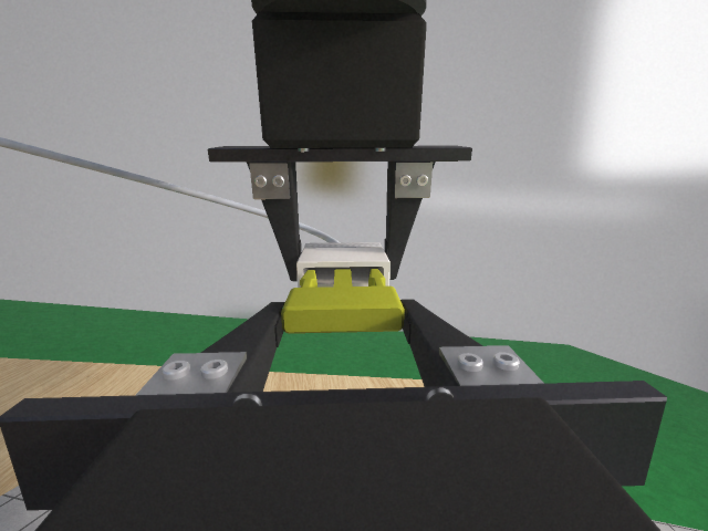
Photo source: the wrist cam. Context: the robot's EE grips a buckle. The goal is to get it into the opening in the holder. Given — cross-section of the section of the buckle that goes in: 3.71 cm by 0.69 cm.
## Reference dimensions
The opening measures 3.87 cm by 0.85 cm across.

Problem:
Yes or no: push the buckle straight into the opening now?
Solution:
Yes. It's lined up and straight, so slide it straight in.
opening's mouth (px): (343, 275)
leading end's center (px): (342, 276)
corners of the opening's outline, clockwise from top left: (302, 267), (384, 266), (383, 283), (303, 284)
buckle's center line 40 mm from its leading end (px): (343, 310)
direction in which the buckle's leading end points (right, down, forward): [-0.04, -0.25, 0.97]
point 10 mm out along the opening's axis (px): (343, 282)
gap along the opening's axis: 2.4 mm
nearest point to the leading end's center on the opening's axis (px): (343, 277)
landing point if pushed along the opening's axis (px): (342, 274)
